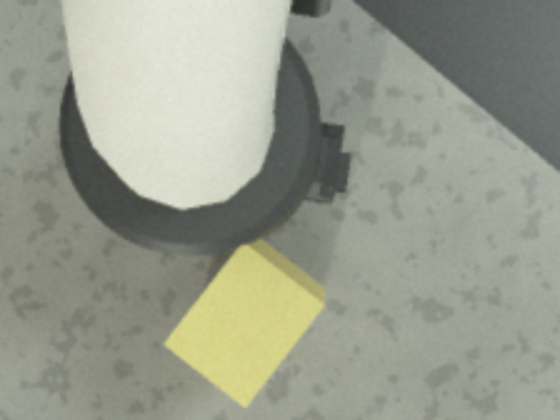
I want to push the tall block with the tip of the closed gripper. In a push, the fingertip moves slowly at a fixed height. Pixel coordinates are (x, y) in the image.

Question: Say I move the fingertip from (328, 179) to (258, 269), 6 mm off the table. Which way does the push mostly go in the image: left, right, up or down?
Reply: down

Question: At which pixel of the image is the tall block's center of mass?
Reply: (253, 312)

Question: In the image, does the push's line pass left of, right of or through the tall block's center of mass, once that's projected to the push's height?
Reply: Left of it

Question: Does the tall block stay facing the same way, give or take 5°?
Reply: No.
